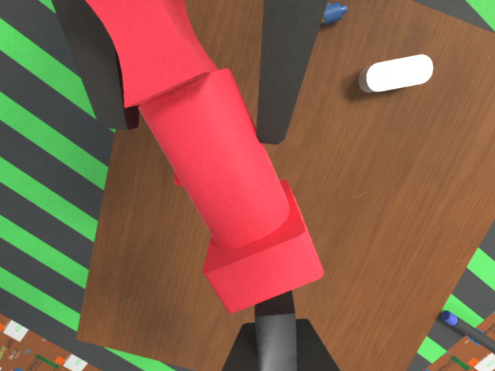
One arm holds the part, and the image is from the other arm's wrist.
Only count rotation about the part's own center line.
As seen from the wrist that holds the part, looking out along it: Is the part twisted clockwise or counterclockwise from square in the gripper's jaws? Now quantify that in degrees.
Counterclockwise, 8°
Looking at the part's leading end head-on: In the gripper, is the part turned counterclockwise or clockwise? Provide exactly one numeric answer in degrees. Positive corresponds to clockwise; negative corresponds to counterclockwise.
+8
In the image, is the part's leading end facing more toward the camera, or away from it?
Away
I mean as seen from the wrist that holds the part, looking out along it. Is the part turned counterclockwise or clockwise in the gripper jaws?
Counterclockwise
